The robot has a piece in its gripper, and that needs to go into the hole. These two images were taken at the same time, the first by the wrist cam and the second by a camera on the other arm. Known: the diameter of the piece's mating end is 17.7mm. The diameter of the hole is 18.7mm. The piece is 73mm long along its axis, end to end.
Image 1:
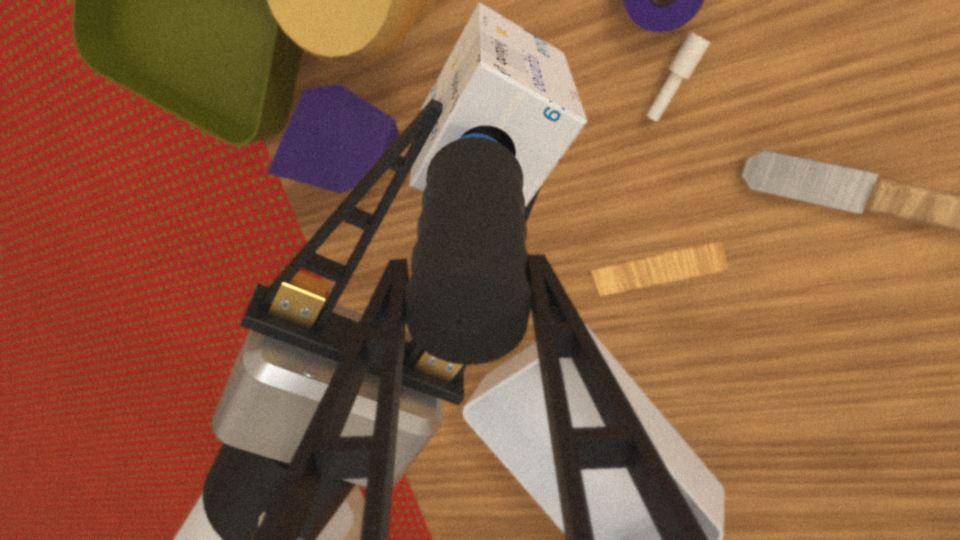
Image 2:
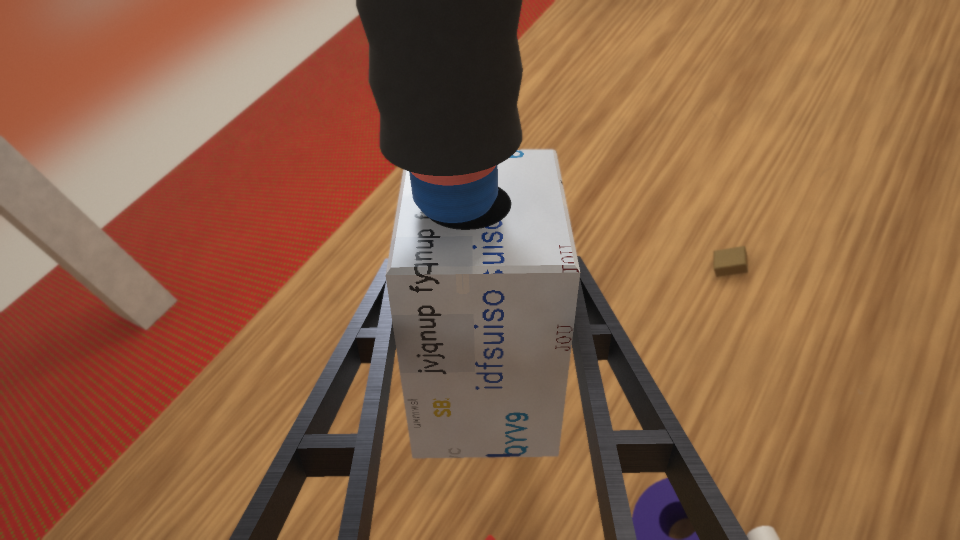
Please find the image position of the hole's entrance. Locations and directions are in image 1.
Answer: (485, 154)

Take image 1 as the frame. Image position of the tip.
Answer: (476, 157)

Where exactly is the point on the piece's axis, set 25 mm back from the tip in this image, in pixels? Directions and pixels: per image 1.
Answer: (473, 201)

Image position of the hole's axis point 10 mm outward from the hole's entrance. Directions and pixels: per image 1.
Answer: (485, 170)

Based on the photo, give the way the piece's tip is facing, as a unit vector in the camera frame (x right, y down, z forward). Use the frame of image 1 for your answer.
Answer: [0.02, -0.61, 0.79]

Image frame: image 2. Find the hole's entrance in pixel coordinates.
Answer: (467, 203)

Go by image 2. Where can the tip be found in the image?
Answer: (456, 200)

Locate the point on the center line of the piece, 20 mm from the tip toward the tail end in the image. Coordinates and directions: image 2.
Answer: (449, 112)

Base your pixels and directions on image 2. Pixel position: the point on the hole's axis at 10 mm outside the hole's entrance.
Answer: (466, 162)

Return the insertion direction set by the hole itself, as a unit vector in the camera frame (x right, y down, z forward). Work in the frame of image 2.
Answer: [0.01, 0.76, 0.65]

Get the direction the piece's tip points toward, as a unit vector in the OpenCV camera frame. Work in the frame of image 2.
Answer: [0.04, 0.75, 0.66]

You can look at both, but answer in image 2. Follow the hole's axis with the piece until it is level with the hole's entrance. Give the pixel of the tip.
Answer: (456, 207)

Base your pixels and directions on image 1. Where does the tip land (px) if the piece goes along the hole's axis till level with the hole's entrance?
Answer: (476, 154)

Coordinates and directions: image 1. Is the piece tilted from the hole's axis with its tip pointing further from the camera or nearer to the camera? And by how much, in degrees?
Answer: 0.0°

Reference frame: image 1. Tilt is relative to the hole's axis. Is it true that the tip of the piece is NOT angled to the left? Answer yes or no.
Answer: yes

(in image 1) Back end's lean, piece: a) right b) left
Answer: b

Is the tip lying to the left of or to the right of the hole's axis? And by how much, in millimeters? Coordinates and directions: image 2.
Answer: 2.3 mm left

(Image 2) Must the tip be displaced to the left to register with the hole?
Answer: no

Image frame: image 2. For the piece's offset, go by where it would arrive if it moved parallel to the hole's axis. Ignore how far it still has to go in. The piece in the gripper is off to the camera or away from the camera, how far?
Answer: To the camera, 1.4 mm.
